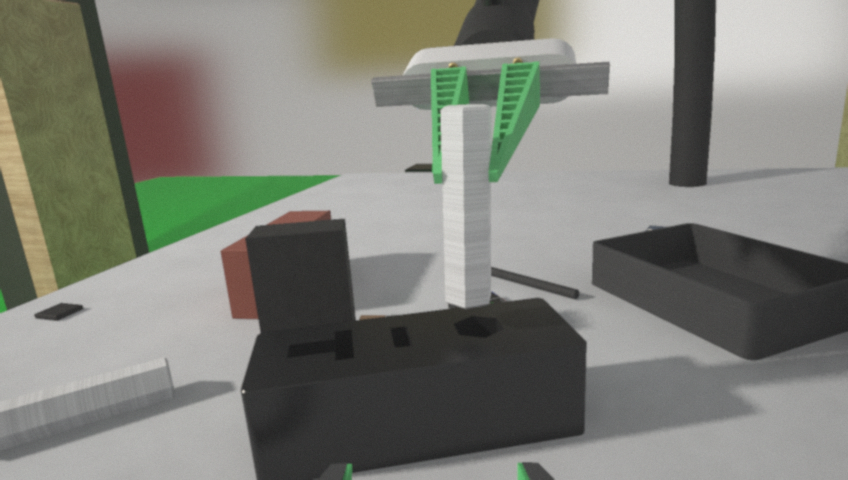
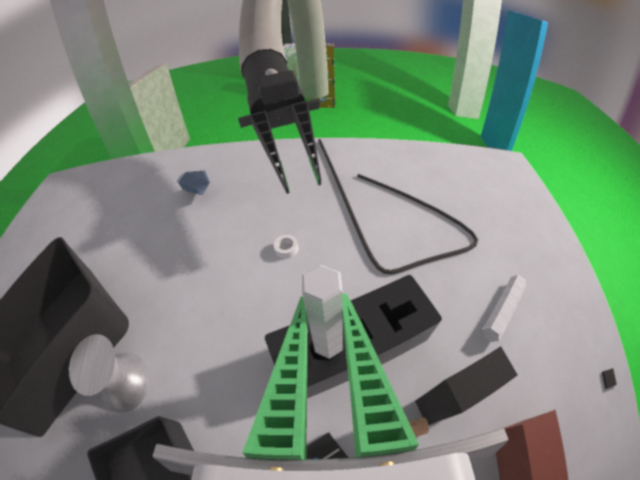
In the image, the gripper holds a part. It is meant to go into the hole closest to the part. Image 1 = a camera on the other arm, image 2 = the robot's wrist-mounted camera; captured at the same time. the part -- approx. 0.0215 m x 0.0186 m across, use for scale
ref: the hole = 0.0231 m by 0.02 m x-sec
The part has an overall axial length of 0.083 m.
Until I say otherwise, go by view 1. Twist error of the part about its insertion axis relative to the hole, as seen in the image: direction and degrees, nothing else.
clockwise 21.7°
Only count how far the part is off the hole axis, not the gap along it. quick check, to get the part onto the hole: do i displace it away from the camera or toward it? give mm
toward the camera, 2.7 mm
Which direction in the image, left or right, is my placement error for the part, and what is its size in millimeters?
Left, 3.8 mm
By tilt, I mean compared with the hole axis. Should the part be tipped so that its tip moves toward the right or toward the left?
Its tip should move toward the right.
